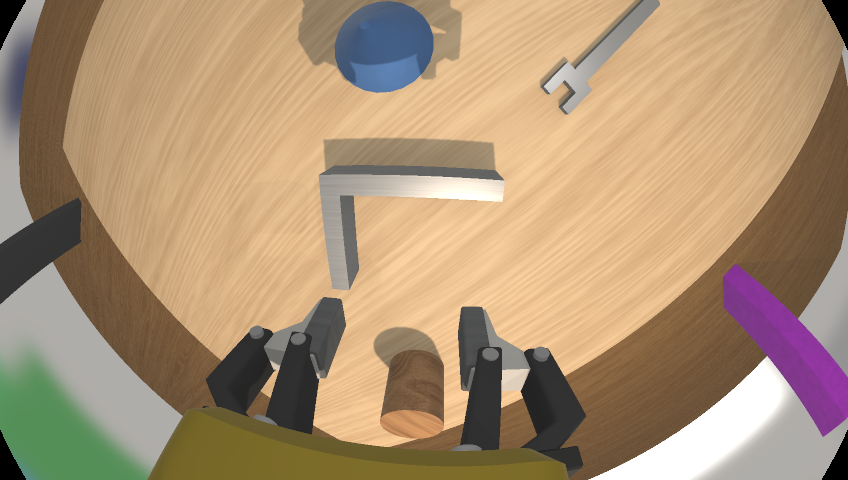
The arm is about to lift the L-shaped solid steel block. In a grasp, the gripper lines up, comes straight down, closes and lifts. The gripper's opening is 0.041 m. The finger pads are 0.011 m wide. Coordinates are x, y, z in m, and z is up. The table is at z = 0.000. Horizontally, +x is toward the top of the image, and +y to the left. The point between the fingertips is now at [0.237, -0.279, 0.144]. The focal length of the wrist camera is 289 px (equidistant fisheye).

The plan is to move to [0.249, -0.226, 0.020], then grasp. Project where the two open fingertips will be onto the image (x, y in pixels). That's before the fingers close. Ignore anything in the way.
[324, 188] and [376, 189]

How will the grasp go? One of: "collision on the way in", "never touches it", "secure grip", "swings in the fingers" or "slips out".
collision on the way in
